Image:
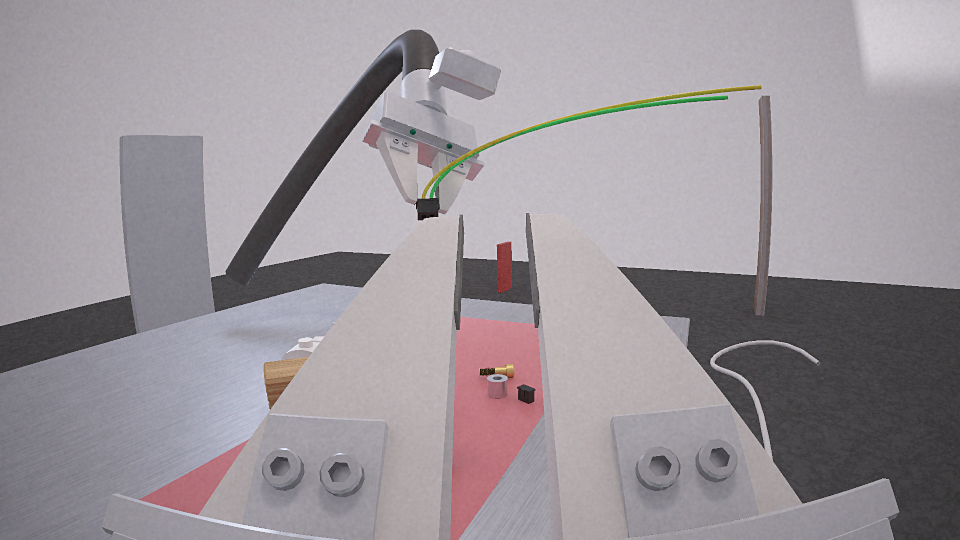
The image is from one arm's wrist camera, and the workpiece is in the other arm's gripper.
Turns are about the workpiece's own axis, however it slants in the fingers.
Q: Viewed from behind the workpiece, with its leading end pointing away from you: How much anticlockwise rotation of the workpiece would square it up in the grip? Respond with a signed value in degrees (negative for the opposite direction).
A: 26
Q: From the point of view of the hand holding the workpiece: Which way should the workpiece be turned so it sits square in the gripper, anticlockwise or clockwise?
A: anticlockwise
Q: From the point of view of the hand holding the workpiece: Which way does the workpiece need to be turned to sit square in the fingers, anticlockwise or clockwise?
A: anticlockwise
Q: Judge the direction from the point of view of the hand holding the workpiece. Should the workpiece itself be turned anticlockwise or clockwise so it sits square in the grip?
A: anticlockwise
